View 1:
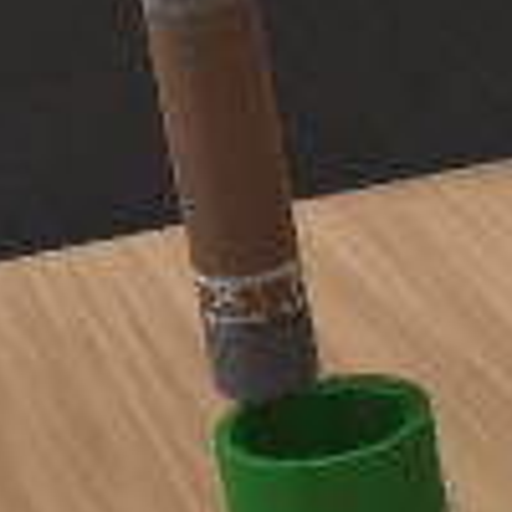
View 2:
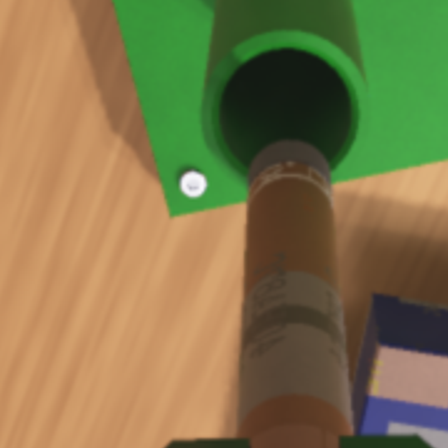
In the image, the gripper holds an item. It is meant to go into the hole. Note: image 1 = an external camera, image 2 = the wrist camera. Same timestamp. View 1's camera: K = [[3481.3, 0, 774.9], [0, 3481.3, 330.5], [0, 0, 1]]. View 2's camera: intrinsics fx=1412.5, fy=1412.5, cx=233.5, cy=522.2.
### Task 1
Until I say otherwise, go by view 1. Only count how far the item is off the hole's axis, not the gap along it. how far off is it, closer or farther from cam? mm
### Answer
farther, 5 mm
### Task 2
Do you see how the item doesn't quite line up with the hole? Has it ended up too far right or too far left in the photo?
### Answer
It's ended up too far left.
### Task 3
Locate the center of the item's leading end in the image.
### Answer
[268, 386]
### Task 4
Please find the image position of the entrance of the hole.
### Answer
[322, 418]
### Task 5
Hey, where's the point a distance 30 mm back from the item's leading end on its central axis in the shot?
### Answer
[215, 85]
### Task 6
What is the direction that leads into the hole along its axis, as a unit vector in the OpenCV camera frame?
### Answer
[0.10, 0.91, 0.39]
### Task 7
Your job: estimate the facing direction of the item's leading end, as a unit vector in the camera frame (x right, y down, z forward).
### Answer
[0.10, 0.91, 0.39]
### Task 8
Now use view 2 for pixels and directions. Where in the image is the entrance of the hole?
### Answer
[285, 117]
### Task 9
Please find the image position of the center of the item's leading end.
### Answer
[289, 177]
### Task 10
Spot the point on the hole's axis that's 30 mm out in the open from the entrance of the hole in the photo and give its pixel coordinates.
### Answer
[286, 212]
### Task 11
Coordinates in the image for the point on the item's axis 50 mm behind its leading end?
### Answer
[293, 372]
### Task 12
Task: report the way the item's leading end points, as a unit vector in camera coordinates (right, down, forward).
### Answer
[0.03, -0.56, 0.83]
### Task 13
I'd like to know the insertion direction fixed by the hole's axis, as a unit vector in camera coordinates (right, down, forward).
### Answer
[0.03, -0.56, 0.83]
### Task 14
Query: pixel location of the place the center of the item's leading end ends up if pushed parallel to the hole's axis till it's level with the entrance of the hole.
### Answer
[289, 171]
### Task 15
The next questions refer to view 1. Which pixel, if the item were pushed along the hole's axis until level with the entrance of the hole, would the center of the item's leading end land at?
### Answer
[272, 405]
